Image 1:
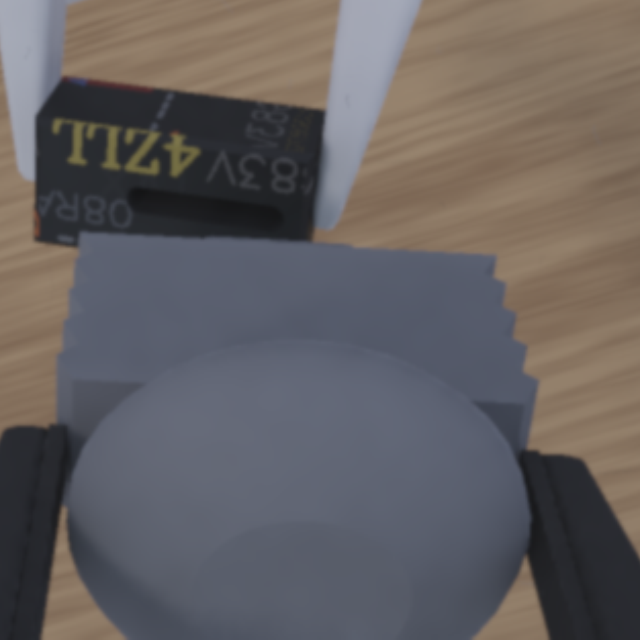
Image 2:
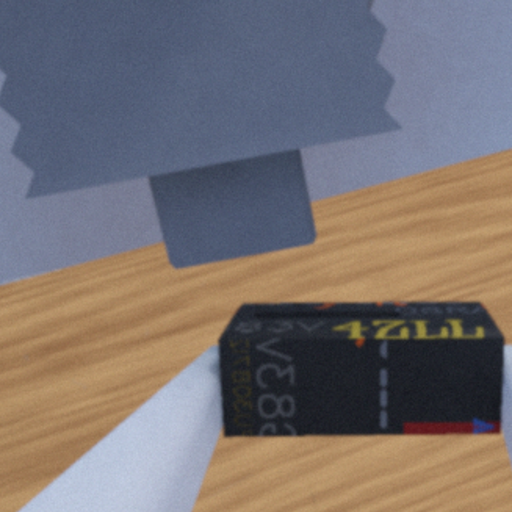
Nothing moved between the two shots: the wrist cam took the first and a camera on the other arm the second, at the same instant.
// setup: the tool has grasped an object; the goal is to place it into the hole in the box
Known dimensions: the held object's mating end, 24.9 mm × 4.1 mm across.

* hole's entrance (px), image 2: x=327, y=314

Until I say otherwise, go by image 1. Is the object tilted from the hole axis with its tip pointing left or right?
left

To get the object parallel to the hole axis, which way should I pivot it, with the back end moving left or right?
left
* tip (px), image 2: x=244, y=255
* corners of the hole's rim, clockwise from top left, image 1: x=127, y=185, x=283, y=207, x=281, y=233, x=126, y=211
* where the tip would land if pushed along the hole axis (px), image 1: x=287, y=217
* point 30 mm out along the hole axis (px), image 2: x=323, y=132
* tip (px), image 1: x=278, y=251
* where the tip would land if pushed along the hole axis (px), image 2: x=247, y=316
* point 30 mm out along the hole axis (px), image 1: x=164, y=312
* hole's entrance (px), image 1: x=203, y=209
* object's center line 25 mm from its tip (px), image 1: x=285, y=349

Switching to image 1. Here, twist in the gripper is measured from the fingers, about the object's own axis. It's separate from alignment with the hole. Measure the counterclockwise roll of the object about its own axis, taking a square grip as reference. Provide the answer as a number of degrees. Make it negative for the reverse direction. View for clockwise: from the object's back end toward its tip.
0
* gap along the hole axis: 0.0104 m
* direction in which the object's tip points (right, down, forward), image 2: [0.18, 0.94, 0.28]
